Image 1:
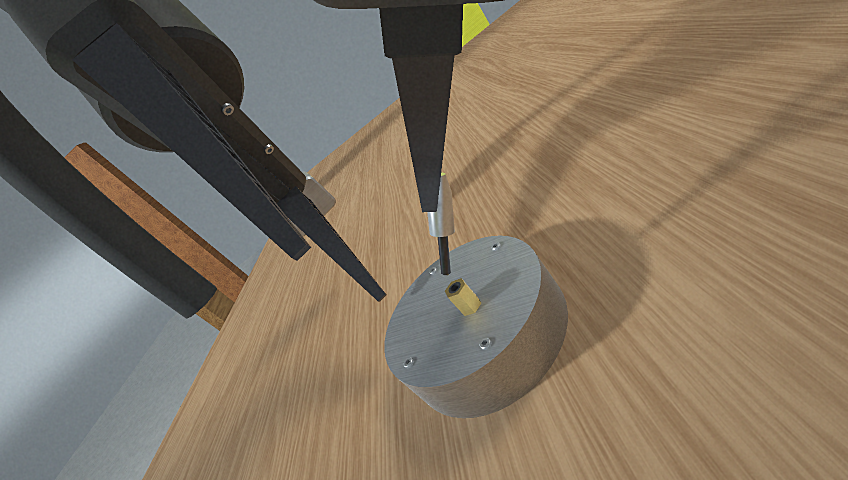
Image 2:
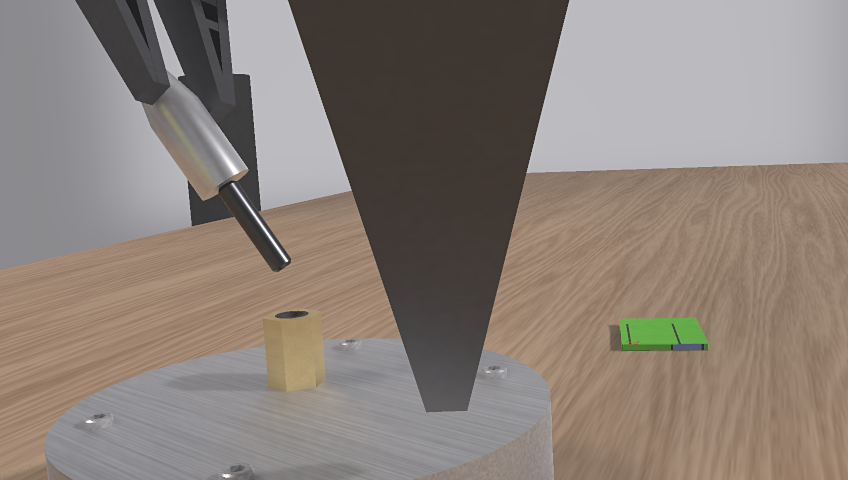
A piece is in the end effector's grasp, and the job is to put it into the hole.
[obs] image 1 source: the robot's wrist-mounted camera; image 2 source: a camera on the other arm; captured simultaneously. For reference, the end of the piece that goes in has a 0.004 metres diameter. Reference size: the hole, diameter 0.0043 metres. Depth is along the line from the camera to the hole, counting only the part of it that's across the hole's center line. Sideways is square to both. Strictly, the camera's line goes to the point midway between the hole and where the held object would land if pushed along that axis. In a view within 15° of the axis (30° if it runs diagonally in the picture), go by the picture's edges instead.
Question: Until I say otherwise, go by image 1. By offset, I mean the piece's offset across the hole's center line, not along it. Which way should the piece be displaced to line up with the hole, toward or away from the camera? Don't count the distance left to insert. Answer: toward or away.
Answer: away
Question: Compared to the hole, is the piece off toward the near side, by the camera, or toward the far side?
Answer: Toward the near side, 1.1 mm.
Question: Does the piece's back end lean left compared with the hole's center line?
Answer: No
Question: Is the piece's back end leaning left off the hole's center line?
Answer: No
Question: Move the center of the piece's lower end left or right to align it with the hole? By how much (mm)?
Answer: 1.0 mm left
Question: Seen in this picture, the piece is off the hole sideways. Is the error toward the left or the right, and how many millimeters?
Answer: Toward the right, 1.0 mm
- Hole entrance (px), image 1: (454, 287)
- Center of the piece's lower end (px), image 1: (446, 274)
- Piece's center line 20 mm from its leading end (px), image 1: (441, 227)
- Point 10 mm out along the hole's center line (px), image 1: (440, 271)
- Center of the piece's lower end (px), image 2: (284, 267)
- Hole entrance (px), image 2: (291, 314)
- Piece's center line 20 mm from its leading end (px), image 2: (219, 175)
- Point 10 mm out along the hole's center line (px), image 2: (287, 259)
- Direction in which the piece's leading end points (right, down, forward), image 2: [0.57, 0.82, 0.04]
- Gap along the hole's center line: 8.3 mm
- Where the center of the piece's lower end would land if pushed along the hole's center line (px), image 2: (287, 313)
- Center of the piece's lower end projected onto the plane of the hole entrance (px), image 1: (457, 287)
